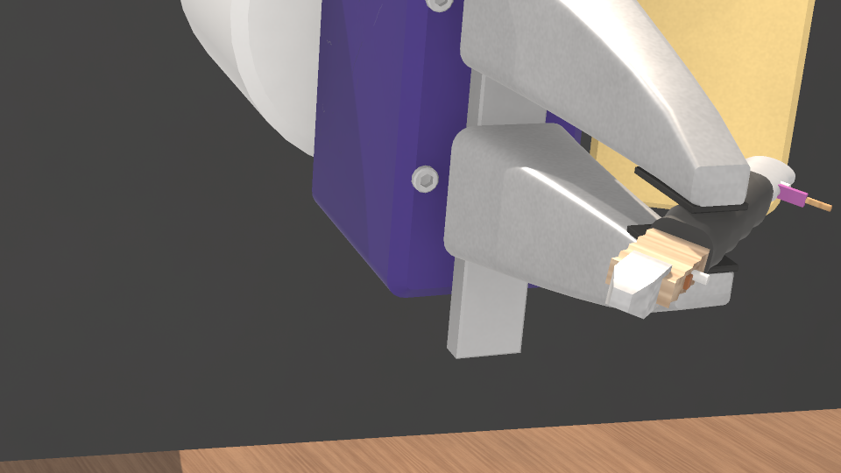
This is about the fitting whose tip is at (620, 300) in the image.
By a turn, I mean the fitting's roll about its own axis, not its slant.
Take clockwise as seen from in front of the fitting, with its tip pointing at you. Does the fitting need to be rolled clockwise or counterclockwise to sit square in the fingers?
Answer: counterclockwise
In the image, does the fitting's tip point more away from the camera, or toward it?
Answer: toward
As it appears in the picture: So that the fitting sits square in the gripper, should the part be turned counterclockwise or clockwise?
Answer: counterclockwise
